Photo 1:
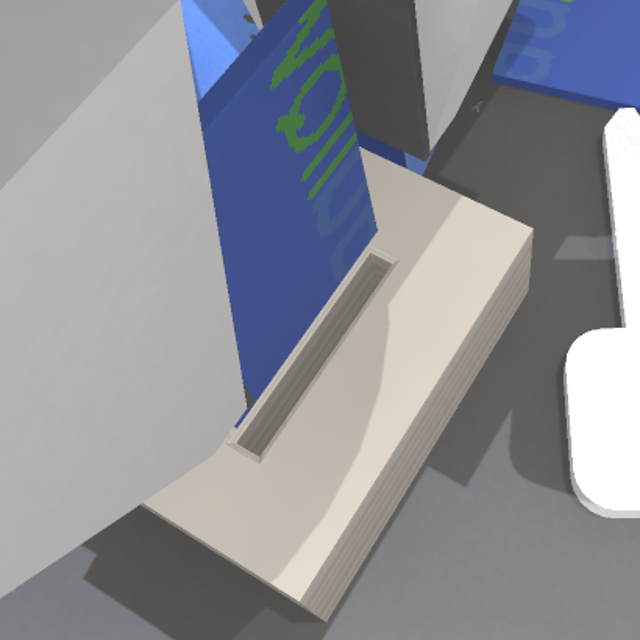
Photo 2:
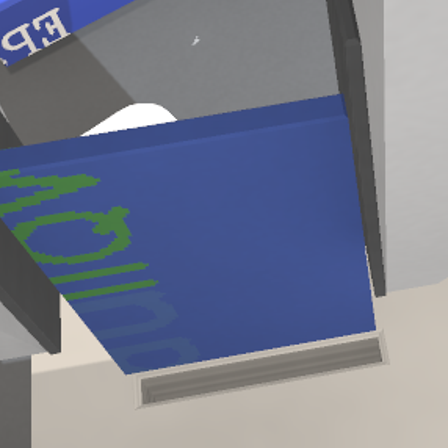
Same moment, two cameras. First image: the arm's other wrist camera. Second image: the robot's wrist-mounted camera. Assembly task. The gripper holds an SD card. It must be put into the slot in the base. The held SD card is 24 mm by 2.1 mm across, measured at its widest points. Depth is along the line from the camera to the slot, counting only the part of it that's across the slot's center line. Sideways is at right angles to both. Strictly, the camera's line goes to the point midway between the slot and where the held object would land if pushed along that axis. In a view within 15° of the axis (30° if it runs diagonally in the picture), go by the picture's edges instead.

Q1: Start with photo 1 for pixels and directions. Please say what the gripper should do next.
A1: It's lined up and straight, so push it straight in.
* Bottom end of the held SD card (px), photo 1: (302, 320)
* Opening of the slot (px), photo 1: (316, 347)
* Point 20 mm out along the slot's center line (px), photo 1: (274, 250)
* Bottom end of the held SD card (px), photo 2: (250, 343)
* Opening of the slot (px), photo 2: (260, 367)
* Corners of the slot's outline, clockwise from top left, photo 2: (138, 376), (377, 334), (382, 359), (140, 402)
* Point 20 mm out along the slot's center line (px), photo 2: (218, 272)
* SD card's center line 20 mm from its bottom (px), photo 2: (202, 233)
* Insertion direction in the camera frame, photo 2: [0.03, 0.44, 0.90]
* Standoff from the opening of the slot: 6.3 mm
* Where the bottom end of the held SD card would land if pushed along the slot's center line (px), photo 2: (262, 369)
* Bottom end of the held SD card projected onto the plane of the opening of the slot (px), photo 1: (314, 347)
